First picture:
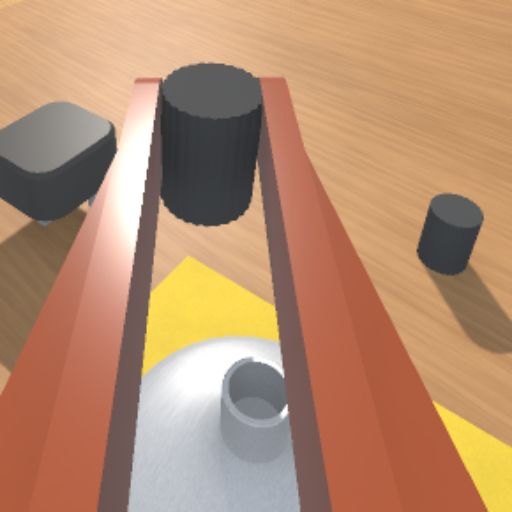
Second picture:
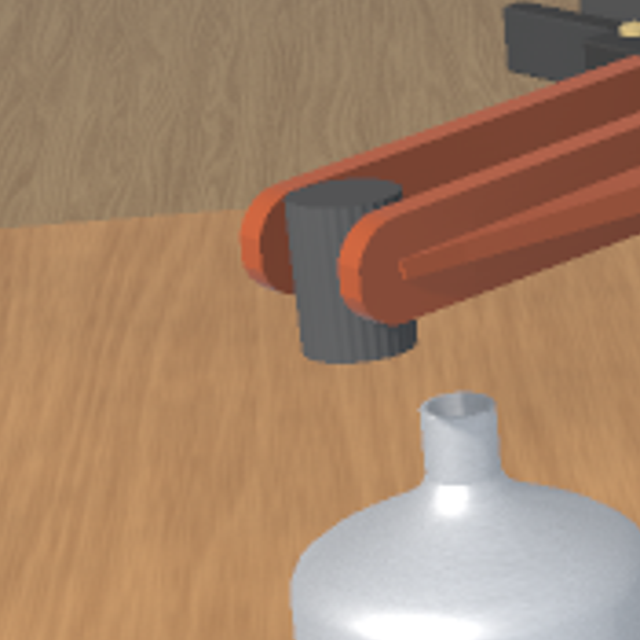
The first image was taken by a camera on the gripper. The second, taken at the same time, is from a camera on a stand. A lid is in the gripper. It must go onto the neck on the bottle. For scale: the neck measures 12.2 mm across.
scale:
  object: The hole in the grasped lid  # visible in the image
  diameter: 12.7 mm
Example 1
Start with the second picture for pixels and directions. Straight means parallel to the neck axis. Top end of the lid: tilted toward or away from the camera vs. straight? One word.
away

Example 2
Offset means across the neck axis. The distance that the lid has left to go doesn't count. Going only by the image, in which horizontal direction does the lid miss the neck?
Leftward

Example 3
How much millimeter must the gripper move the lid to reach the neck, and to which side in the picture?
14.0 mm to the right

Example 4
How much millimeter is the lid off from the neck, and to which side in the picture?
14.0 mm to the left

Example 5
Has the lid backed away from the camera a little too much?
No

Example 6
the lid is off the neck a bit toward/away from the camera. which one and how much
toward, 24.2 mm
